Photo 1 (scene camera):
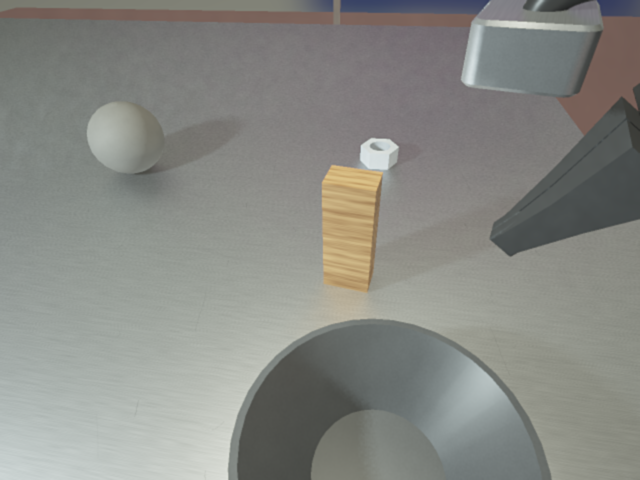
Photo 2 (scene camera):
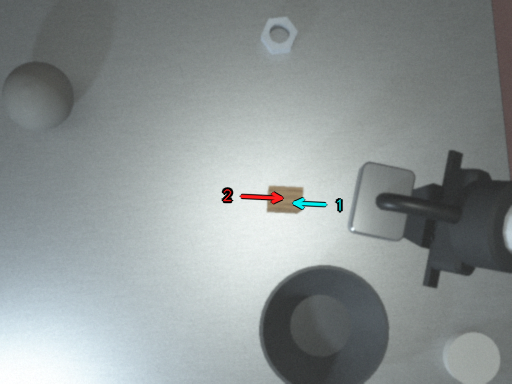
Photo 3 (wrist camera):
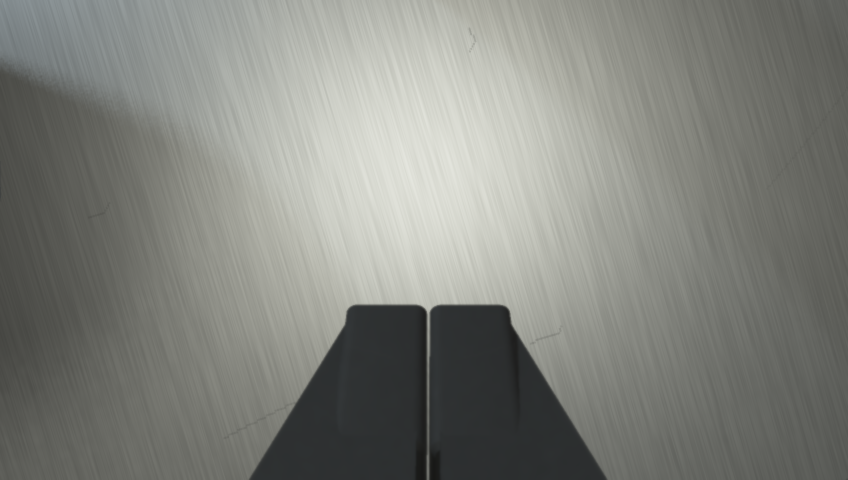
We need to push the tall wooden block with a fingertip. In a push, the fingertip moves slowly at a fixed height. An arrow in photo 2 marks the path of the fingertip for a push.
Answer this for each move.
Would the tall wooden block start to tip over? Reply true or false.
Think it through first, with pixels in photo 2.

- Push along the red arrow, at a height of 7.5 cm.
Center of mass: (283, 200)
Path: (241, 196) to (281, 198)
The push is 7.5 cm up, and the edge of the base is 1.5 cm past the center of mass.
Tipping takes table friction over about 0.2, and most tables have more.
Answer: true
